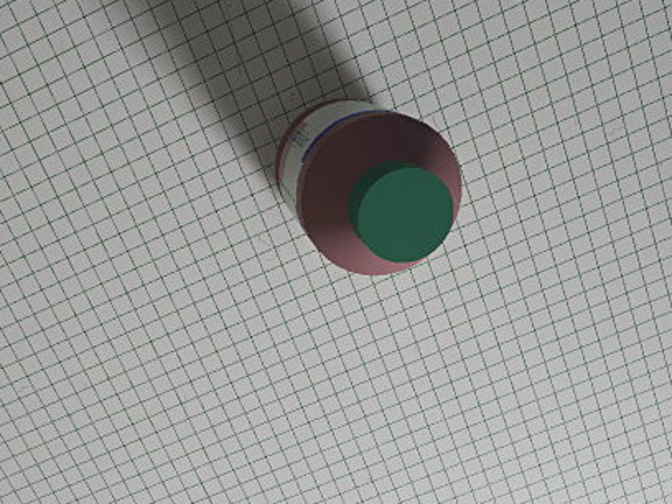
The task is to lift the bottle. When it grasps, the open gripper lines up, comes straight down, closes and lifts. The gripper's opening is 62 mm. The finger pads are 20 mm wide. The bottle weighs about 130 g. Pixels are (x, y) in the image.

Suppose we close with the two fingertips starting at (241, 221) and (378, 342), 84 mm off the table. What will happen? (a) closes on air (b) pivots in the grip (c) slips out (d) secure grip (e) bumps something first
a
